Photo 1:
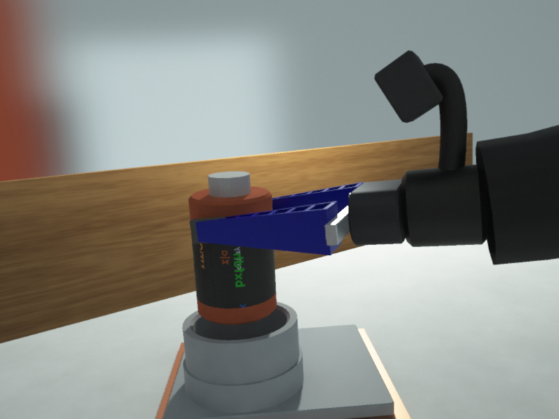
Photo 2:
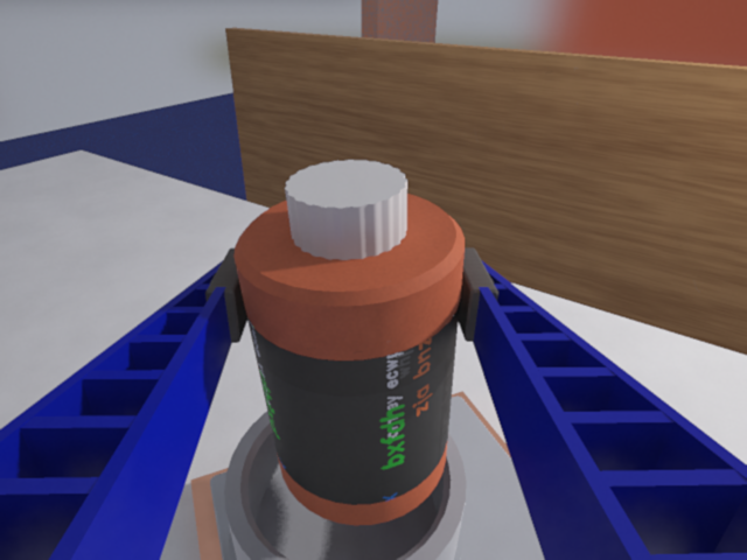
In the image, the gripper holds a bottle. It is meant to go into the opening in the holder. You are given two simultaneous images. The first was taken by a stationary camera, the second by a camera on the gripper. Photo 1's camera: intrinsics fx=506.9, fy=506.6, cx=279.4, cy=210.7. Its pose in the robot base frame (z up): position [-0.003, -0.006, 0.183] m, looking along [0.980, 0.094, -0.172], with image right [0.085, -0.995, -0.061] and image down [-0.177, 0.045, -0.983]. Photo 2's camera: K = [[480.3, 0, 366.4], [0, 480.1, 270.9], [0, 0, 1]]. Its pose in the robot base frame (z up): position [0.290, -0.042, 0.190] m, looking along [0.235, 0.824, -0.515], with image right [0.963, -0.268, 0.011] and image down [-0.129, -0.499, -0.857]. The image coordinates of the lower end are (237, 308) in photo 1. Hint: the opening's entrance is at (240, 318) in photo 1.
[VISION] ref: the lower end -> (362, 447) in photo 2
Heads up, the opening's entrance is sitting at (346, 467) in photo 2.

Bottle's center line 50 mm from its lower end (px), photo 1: (232, 237)
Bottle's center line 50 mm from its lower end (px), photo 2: (355, 327)
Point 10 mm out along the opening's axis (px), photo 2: (346, 447)
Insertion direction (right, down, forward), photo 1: [0.06, 0.98, 0.17]
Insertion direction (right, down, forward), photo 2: [-0.01, 0.86, 0.52]
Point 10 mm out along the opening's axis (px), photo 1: (239, 304)
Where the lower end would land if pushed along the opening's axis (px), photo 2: (362, 457)
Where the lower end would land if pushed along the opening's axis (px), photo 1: (238, 315)
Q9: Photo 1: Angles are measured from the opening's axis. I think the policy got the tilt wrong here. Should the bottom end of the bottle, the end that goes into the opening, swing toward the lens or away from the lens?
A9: toward
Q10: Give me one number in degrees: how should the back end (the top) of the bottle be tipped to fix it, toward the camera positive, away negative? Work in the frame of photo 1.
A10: -3°
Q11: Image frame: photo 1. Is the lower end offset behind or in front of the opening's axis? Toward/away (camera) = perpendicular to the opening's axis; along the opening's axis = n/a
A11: Behind
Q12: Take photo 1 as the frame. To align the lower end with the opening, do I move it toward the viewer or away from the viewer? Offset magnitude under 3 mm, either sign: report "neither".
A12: Toward
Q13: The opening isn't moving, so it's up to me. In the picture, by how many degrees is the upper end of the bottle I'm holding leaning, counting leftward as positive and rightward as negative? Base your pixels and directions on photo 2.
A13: 3°
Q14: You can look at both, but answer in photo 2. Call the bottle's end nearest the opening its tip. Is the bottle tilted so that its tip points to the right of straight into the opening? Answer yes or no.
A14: yes
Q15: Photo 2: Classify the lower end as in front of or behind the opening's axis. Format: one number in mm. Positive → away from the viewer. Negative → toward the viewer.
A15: 3.8
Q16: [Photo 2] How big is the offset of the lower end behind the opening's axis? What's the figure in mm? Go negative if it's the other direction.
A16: 3.8
